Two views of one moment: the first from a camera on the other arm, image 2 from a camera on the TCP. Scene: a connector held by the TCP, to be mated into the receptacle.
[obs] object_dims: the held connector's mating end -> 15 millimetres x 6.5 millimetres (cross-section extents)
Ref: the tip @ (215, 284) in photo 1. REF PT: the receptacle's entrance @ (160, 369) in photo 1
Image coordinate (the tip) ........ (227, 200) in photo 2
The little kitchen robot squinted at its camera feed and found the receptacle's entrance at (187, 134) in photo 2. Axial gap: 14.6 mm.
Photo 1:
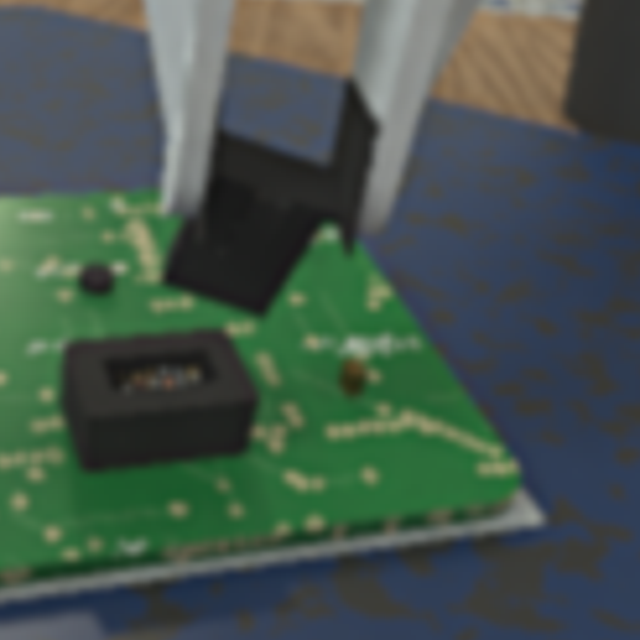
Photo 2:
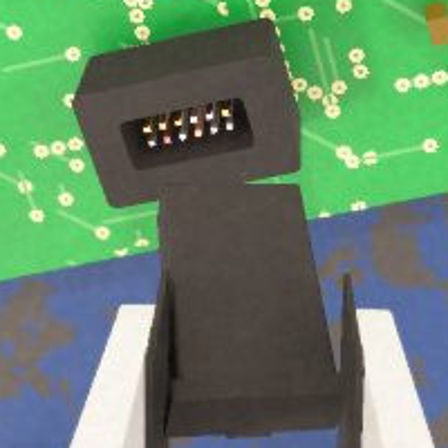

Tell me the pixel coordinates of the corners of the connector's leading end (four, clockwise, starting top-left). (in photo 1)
(166, 248), (271, 283), (264, 321), (157, 286)

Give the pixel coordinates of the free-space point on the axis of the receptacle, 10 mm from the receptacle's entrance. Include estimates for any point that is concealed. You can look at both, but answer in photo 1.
(168, 312)

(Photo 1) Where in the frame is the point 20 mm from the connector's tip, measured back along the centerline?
(266, 192)

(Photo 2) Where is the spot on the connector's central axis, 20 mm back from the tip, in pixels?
(251, 374)

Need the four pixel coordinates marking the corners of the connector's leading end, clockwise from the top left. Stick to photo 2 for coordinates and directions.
(162, 182), (300, 181), (289, 217), (155, 219)

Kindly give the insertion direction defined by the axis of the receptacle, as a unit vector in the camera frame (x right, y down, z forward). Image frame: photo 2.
[0.04, -0.37, 0.93]

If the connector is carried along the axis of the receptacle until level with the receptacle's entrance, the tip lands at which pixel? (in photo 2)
(234, 130)

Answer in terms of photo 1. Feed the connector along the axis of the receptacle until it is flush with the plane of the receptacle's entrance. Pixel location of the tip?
(201, 368)

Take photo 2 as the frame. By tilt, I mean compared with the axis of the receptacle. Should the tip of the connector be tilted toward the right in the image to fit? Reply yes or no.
yes

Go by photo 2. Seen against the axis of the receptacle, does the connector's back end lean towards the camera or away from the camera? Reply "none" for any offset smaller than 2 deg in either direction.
Away

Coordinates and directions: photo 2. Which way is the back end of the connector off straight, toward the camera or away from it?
Away from the camera, by 18°.

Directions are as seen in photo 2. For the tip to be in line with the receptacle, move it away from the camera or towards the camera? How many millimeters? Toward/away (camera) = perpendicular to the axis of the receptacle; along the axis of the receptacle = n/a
Away, 1.5 mm

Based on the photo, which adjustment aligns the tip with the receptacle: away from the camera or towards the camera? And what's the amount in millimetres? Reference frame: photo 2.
Away, 1.5 mm

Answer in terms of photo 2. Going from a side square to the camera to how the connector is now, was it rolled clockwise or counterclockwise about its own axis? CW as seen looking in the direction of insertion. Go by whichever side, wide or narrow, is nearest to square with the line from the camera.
Clockwise

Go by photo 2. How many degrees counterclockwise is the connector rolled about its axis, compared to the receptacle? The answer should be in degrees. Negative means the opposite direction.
-23

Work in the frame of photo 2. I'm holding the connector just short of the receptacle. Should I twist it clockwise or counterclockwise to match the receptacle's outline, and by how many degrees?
Counterclockwise, 23 degrees.

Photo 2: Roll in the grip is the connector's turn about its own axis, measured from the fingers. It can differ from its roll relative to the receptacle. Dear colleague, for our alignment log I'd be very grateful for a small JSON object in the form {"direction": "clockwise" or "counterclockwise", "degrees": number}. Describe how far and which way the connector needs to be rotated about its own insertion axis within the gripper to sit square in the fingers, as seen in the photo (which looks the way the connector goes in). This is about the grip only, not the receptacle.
{"direction": "counterclockwise", "degrees": 9}

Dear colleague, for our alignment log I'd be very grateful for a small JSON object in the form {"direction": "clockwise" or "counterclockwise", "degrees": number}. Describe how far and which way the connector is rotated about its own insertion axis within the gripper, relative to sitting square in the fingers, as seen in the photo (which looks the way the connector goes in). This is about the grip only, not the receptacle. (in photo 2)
{"direction": "clockwise", "degrees": 9}

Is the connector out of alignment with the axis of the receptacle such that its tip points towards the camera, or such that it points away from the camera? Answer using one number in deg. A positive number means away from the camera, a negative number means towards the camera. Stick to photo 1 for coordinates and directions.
18

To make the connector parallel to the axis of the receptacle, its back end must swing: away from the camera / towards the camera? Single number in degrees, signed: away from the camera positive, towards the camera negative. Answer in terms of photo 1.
18

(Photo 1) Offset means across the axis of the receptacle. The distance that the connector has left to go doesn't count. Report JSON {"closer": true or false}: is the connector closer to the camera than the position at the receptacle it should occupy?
{"closer": false}

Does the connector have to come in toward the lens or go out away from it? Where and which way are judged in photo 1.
in
